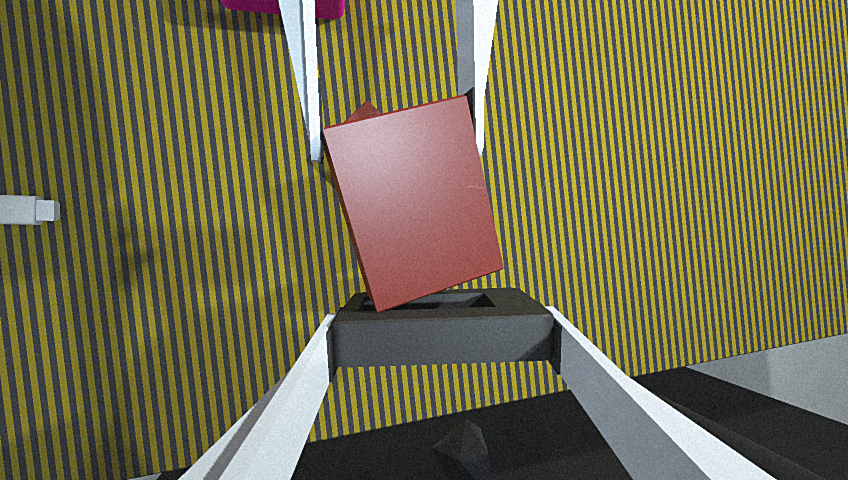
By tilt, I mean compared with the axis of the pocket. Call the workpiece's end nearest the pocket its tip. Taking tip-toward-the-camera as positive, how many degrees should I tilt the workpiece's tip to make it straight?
9 degrees
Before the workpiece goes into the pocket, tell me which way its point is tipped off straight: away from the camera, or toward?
Away
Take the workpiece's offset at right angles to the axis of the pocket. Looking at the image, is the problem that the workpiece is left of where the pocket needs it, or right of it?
It's right of it.
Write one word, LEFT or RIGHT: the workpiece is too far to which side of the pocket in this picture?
RIGHT
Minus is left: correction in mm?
-4 mm
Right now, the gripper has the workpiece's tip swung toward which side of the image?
Right
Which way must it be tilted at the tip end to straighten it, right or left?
left
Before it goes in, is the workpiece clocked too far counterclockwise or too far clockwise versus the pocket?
counterclockwise
